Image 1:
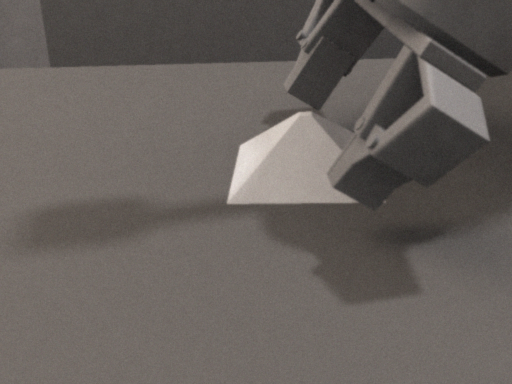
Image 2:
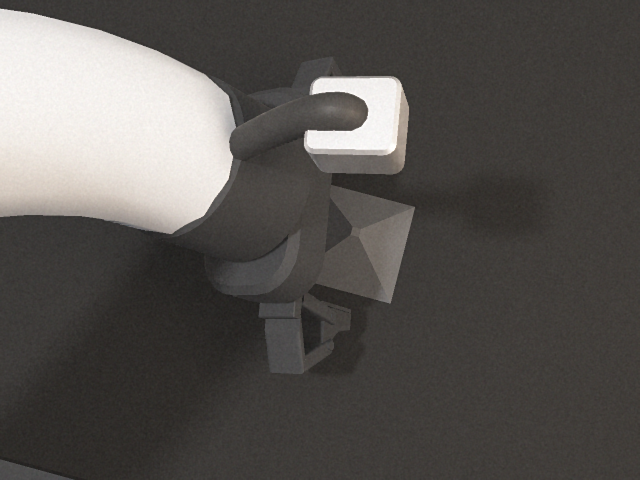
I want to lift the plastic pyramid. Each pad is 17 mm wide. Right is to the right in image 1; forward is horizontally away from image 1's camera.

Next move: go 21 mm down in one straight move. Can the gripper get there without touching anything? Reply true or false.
false
